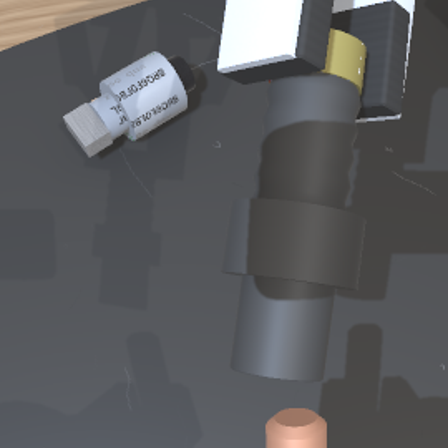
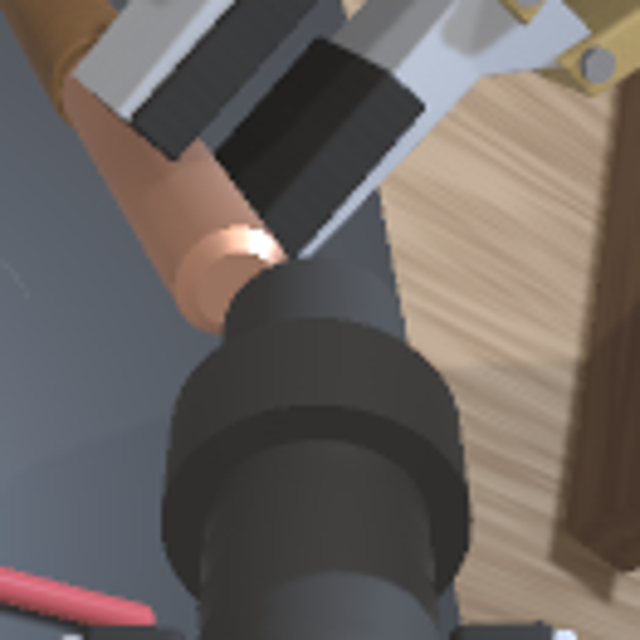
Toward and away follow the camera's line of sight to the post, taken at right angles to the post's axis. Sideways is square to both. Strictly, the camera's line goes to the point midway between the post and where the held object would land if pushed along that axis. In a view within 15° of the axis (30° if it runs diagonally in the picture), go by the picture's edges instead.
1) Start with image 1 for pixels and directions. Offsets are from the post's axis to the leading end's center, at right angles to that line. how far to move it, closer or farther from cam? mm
farther, 3.2 mm
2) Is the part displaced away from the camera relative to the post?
No
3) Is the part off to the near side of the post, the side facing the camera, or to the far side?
near
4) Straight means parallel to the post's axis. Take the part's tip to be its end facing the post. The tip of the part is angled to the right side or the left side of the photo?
It is angled to the left side.
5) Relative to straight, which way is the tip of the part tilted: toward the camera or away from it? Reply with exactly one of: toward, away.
toward
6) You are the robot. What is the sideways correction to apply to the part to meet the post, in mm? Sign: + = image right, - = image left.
+3.7 mm
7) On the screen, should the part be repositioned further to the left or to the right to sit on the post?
It should be repositioned further to the right.
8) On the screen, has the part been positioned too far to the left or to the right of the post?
It has been positioned too far to the left.
